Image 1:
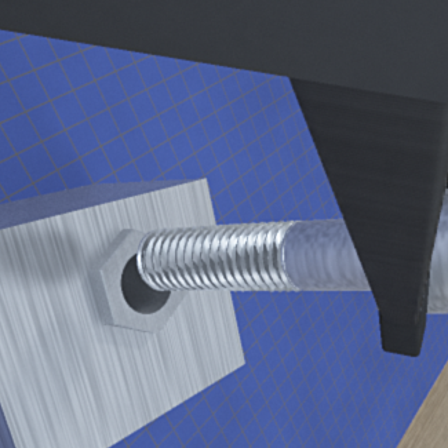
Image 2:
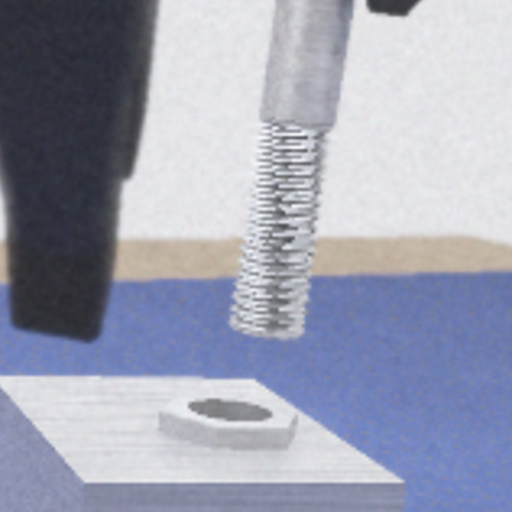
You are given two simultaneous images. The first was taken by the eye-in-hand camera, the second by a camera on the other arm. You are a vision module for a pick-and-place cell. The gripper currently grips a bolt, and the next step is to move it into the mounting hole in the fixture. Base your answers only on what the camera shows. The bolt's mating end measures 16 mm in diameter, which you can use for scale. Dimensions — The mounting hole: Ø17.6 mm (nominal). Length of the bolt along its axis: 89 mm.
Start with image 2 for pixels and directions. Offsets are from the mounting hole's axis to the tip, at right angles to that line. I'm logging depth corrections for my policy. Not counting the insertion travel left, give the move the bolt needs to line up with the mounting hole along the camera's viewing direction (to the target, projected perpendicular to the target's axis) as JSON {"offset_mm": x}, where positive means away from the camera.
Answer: {"offset_mm": -10.0}

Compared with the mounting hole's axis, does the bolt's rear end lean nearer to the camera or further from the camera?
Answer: nearer

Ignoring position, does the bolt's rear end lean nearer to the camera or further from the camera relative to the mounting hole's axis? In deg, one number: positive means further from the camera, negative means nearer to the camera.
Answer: -2

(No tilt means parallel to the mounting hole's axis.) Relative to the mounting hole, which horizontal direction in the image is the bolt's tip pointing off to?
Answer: Left
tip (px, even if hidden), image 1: (159, 259)
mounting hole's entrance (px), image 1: (147, 282)
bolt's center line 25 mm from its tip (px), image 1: (237, 257)
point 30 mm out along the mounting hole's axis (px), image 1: (229, 286)
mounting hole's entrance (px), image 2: (230, 410)
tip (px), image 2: (265, 330)
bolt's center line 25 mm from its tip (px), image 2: (283, 212)
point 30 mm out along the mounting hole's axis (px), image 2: (245, 265)
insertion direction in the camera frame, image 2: [-0.08, 0.98, 0.21]
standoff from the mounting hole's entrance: 15.4 mm
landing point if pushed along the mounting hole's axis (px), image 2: (257, 401)
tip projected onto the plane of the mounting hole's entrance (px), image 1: (118, 258)

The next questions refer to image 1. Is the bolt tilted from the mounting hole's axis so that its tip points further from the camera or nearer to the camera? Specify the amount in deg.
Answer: 2° nearer

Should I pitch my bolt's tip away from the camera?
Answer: Yes.
